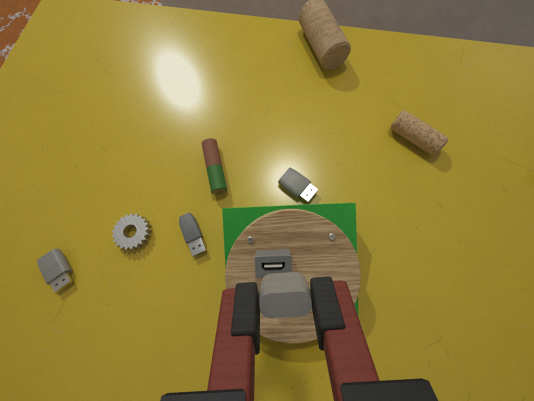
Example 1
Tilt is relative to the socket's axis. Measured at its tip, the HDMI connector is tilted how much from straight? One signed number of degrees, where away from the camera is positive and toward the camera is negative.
+2°

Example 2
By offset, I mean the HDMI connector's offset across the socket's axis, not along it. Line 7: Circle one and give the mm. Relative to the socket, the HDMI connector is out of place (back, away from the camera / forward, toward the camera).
Forward, toward the camera, 7.3 mm

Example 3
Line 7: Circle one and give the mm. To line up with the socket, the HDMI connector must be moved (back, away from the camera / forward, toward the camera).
Back, away from the camera, 7.3 mm

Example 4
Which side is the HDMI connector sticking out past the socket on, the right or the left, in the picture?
right

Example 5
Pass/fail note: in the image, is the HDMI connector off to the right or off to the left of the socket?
Off to the right
